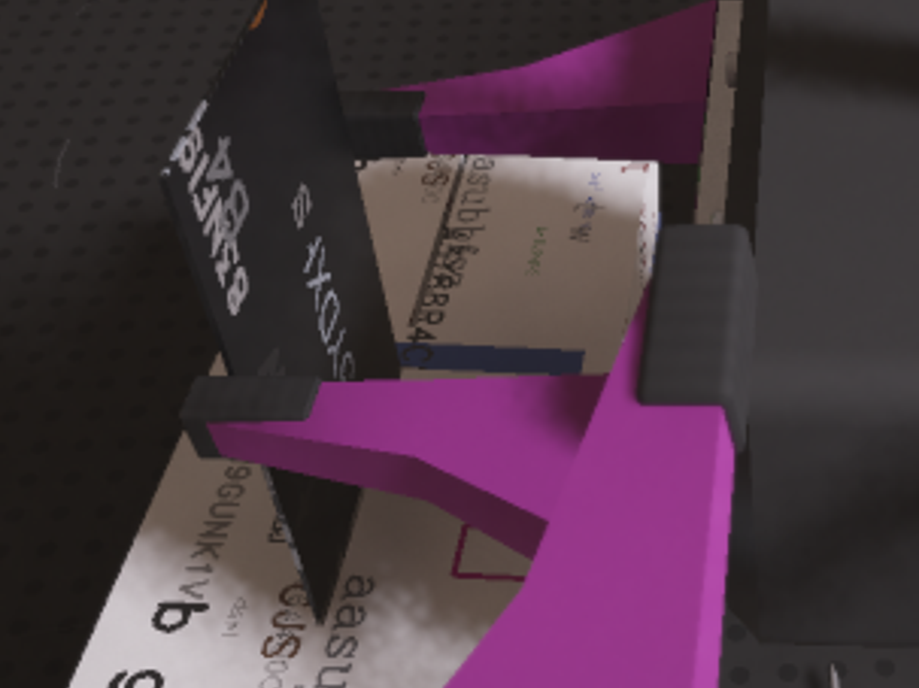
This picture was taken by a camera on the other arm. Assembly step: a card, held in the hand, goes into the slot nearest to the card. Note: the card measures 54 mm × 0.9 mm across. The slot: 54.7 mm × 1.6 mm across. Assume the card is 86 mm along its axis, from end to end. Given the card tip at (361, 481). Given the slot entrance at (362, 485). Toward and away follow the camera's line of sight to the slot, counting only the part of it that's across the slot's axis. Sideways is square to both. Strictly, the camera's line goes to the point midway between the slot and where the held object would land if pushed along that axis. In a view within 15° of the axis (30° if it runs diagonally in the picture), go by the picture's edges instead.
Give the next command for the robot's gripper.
It's lined up and straight, so guide it straight in.
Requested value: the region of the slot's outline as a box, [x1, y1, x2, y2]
[315, 369, 402, 621]
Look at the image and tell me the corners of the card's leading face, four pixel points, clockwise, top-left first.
(393, 369), (398, 369), (323, 612), (317, 612)
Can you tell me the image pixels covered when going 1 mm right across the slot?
6.2
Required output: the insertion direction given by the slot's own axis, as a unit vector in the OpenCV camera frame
[-0.01, 0.72, 0.69]
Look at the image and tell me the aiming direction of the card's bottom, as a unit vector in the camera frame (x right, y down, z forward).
[0.00, 0.72, 0.69]
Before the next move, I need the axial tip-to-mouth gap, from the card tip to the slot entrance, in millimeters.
1.1
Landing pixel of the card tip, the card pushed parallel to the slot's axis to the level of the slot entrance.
(362, 485)
